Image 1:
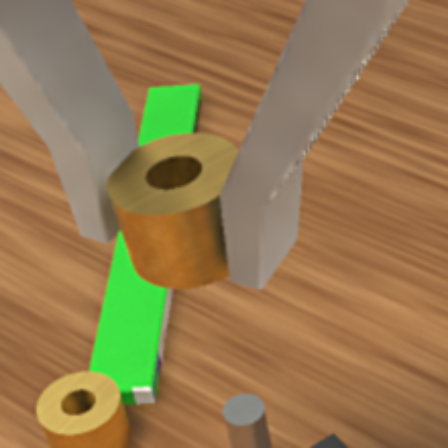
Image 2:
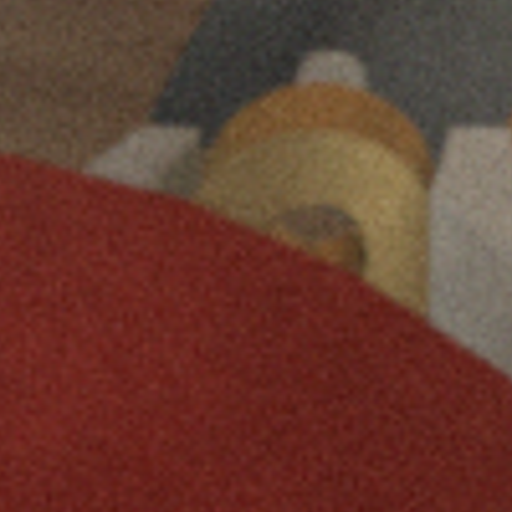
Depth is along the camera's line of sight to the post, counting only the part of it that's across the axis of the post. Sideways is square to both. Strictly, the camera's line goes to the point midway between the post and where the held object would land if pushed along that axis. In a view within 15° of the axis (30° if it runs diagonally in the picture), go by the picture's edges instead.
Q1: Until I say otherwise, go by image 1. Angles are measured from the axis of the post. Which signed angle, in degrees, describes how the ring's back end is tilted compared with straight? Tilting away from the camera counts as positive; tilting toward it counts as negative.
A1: +3°

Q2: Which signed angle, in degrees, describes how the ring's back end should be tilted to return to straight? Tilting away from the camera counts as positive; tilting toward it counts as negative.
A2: -3°

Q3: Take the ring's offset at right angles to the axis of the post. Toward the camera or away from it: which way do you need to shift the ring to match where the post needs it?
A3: Toward

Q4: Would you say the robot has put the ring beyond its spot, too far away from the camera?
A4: Yes

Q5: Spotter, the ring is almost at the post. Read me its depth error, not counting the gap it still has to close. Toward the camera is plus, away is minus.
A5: -2 mm

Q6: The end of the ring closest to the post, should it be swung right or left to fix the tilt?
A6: It should be swung left.

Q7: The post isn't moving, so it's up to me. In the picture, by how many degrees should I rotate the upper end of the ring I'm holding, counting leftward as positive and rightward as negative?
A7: -3°

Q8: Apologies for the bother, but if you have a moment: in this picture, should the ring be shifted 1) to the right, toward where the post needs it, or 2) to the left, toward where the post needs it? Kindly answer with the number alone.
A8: 1

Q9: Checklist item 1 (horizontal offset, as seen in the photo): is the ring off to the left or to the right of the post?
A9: Left
